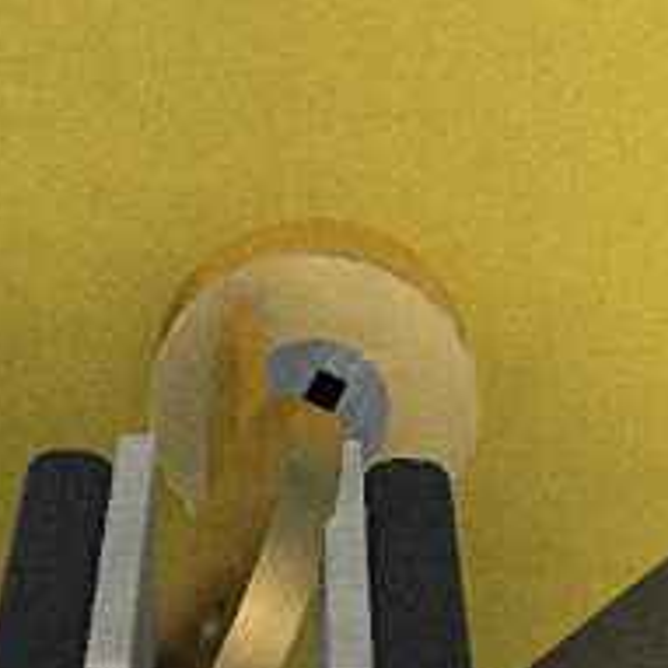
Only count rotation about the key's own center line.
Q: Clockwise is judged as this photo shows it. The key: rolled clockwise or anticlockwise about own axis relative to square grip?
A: Clockwise

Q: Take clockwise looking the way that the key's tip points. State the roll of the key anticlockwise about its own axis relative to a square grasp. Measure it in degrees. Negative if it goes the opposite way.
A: -24
